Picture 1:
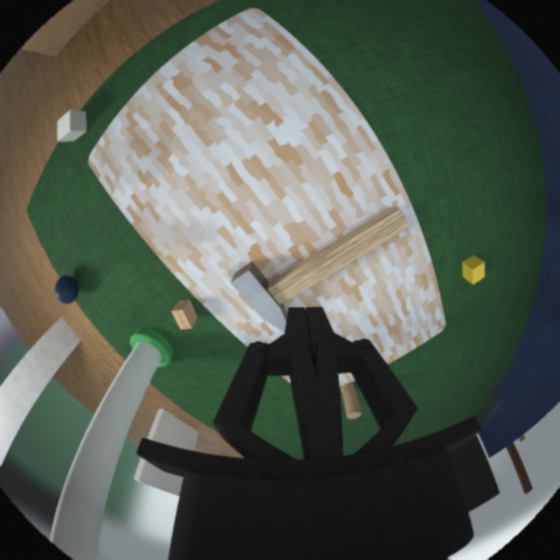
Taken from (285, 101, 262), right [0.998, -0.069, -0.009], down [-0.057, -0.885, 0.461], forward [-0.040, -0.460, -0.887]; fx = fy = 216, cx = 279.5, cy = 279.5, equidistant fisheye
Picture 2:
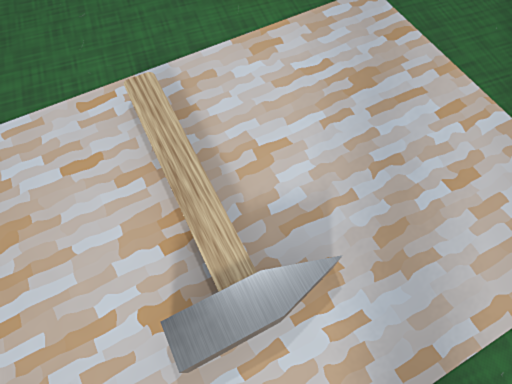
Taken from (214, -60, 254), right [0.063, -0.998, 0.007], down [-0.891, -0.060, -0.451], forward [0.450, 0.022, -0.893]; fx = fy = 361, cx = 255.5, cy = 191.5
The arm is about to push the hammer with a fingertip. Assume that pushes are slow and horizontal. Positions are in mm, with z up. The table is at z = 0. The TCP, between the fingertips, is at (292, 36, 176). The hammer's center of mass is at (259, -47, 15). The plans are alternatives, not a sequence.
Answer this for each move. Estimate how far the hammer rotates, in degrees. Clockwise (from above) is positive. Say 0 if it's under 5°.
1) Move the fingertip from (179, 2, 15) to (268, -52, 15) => 0
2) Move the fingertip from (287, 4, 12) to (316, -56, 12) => 42
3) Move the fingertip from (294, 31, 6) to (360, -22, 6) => 23
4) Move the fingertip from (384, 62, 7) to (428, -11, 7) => 23
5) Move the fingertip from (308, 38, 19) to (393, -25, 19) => 26
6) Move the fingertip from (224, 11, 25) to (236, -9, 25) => 0
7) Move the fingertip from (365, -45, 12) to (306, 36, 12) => -40
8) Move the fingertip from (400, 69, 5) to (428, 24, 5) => 13
